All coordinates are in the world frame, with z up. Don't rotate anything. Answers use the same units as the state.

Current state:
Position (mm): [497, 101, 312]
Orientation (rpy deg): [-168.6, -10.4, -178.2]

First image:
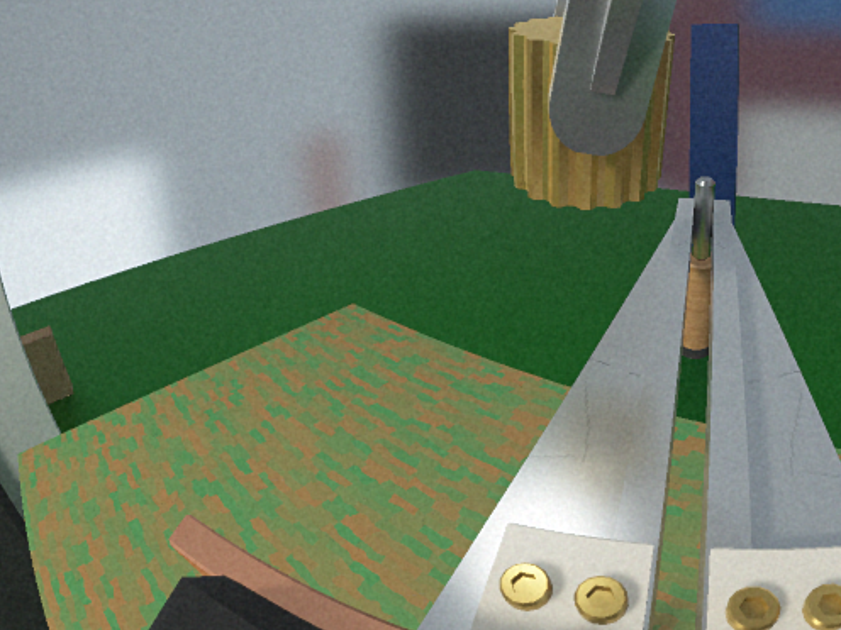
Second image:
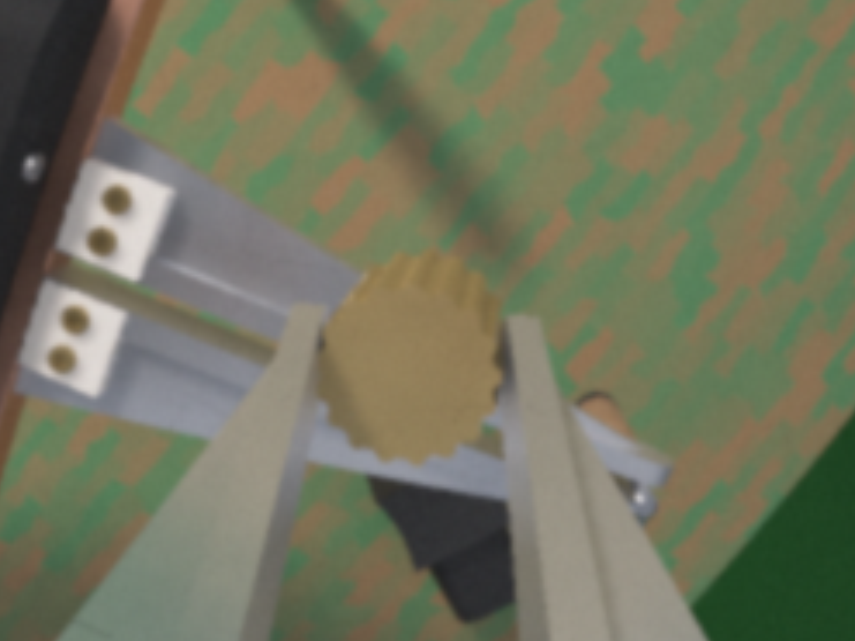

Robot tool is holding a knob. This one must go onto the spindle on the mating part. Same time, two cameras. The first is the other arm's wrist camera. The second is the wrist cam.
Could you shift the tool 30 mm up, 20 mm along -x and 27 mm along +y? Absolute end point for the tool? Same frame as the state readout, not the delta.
[477, 128, 342]

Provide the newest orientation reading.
[-168.6, -10.4, -178.2]
